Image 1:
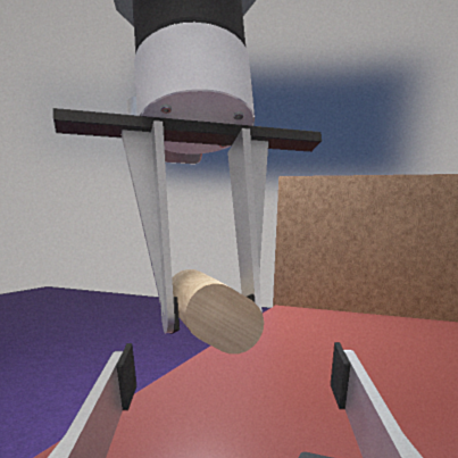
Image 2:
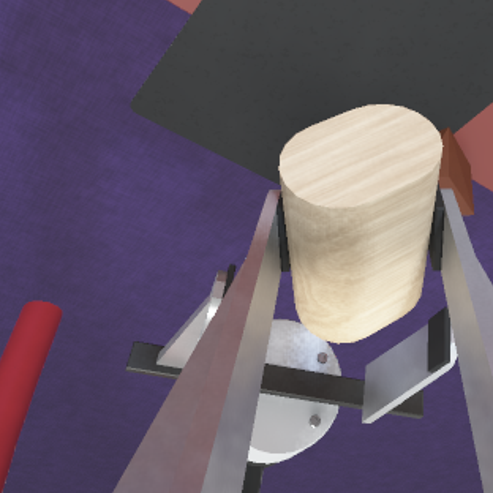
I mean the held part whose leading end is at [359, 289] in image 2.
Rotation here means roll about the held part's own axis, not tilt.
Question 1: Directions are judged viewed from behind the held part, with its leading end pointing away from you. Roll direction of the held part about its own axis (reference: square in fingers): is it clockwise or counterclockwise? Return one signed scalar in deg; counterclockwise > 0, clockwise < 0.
32
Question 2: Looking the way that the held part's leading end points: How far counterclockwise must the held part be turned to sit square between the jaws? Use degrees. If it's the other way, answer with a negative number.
-32
